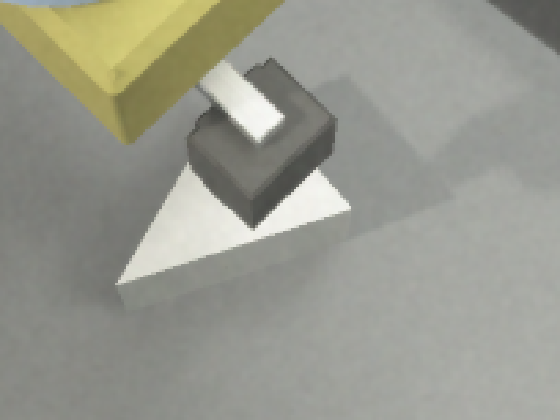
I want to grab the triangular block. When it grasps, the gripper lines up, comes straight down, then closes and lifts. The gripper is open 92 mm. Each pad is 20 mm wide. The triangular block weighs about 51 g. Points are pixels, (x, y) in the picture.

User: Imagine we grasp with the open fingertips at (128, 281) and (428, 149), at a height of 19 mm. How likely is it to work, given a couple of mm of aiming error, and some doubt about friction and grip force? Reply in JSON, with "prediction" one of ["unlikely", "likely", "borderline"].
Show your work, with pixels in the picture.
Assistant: Way in: a finger hits the triangular block at (125, 282).
Answer: {"prediction": "unlikely"}
